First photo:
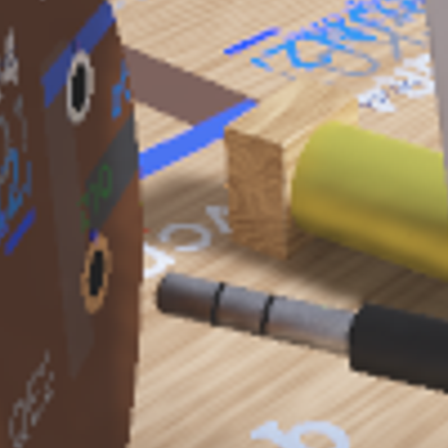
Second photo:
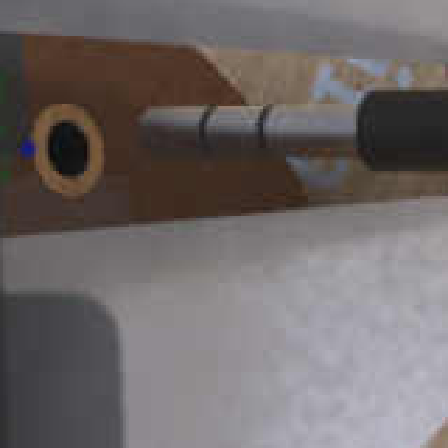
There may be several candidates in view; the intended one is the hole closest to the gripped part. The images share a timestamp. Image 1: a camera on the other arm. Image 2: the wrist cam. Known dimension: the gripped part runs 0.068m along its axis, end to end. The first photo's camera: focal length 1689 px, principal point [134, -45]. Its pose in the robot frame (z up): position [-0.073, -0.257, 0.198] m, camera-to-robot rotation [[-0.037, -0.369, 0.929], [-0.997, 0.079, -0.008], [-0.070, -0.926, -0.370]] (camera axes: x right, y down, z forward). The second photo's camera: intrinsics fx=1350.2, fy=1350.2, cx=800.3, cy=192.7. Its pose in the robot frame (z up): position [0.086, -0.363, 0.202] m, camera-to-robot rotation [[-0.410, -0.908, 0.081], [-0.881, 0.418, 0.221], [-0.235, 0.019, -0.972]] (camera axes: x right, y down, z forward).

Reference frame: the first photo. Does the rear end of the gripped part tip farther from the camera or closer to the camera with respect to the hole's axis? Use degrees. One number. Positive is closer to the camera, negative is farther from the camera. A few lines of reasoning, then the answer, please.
If it were straight, the gripped part would be seen about 74° from end-on
It's seen about 72° from end-on
Its rear end leans 74 - 72 = 2° closer to the camera, so its tip points farther from the camera
So: +2
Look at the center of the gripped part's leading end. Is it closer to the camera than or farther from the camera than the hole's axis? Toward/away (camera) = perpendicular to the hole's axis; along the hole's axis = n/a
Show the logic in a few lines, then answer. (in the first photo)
The first photo: tip at [160, 291], hole at [96, 273]
The second photo: tip at [147, 133], hole at [68, 149]
Let g be the gap along the axis, d the offset away from the first photo's camera, and s the offset downward in the first photo
s ≈ 1.5 mm
In the first photo it looks 9.7 mm out along the axis: 0.95 g + 0.32 d = 9.7
In the second photo it looks -1.0 mm across the axis (down is positive): -0.77 d + 0.64 s = -1.0
Solving: g = 9.4 mm, d = 2.5 mm
So: Farther
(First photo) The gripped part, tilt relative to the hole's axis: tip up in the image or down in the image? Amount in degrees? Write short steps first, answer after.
Tip at [160, 291]
30 mm back along its center line: [359, 336]
If it were straight, that would be at [363, 315]
The difference has a component of 21.3 px down in the image
At about 7.25 px/mm, that's 21.3 / 7.25 = 2.9 mm
Its rear end leans asin(2.9 / 30) = 6° that way, so its tip points up in the image
So: Up, 6°
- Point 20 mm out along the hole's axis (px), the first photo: [227, 288]
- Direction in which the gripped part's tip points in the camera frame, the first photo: [-0.92, -0.14, 0.36]
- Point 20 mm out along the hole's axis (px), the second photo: [209, 134]
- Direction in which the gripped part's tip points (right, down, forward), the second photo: [-0.98, 0.00, 0.17]
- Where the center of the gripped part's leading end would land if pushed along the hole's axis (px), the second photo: [83, 140]
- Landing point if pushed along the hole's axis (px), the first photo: [100, 284]
